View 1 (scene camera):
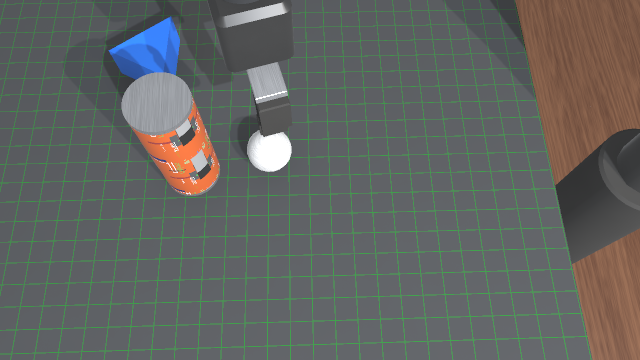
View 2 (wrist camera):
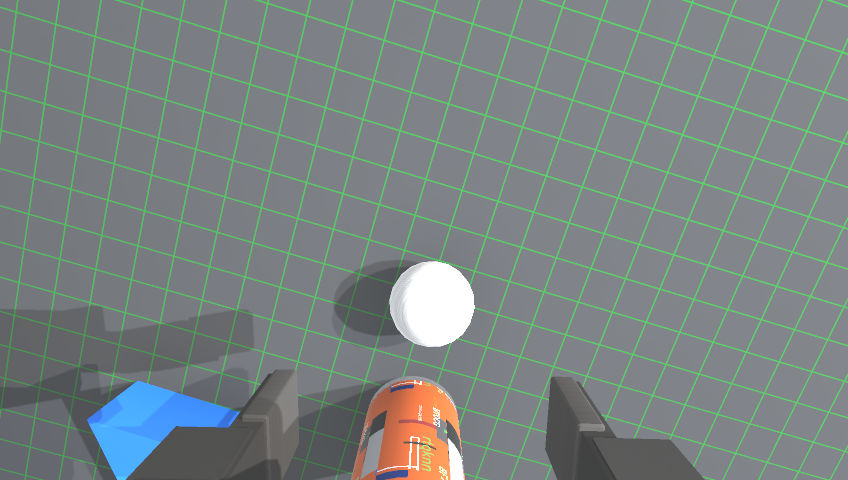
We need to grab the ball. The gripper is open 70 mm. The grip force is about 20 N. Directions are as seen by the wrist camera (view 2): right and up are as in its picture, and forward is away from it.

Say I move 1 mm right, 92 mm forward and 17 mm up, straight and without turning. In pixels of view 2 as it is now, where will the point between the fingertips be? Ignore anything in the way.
(425, 304)

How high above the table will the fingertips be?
32 mm

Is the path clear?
Yes.
